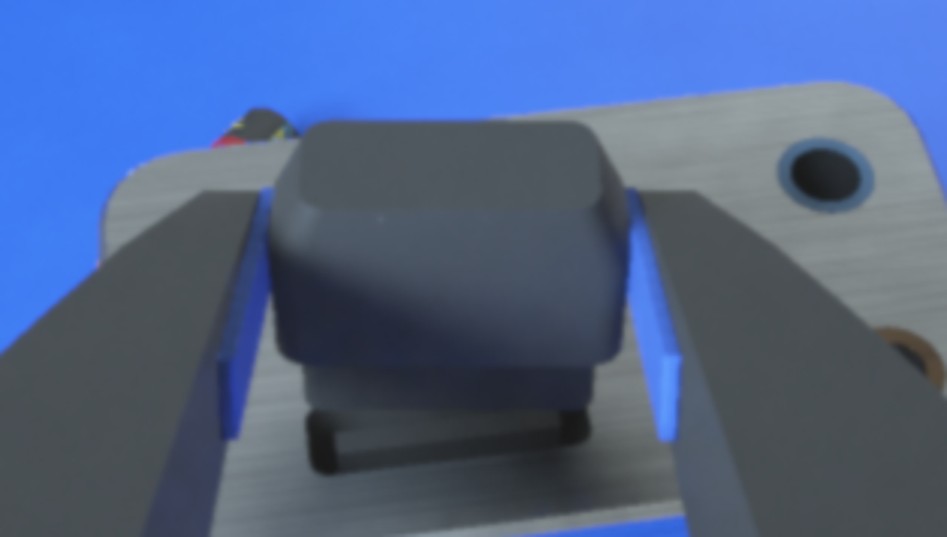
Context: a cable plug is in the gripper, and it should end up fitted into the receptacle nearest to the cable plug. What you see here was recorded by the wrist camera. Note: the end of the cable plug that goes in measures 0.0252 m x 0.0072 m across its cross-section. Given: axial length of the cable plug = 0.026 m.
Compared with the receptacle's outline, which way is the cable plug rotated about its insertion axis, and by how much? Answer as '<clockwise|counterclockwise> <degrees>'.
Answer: clockwise 8
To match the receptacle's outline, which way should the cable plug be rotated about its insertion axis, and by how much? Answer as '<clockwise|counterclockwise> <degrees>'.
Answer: counterclockwise 8
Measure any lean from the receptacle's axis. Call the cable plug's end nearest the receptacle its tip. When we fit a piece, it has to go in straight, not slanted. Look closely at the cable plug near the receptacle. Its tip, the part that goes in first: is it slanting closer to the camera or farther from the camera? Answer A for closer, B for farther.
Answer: A
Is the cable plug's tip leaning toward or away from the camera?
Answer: It's leaning toward the camera.
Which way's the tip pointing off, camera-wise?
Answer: Toward the camera.
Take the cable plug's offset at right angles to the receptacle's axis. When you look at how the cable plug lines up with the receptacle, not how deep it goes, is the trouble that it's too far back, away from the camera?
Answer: Yes
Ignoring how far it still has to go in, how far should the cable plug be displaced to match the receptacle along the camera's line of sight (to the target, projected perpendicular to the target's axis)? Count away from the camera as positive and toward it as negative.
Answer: -1.4 mm
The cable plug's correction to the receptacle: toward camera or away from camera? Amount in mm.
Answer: Toward camera, 1.4 mm.
